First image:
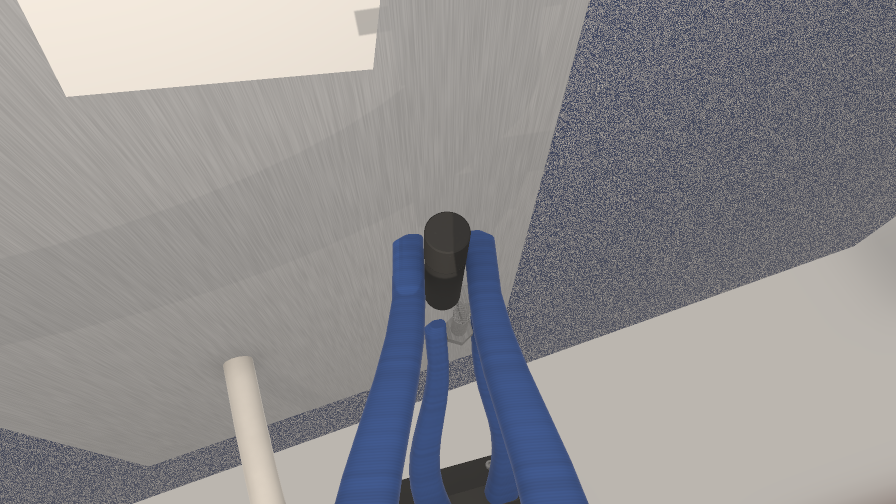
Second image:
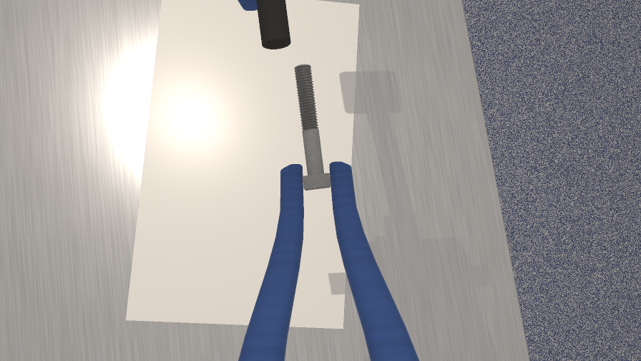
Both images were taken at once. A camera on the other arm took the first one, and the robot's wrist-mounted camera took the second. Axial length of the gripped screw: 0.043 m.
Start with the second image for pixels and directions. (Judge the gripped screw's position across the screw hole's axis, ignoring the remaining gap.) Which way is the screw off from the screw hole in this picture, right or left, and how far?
Right, 8.0 mm

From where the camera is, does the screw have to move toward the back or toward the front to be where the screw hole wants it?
front

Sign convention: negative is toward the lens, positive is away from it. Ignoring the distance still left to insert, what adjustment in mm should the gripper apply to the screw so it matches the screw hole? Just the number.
-0.8
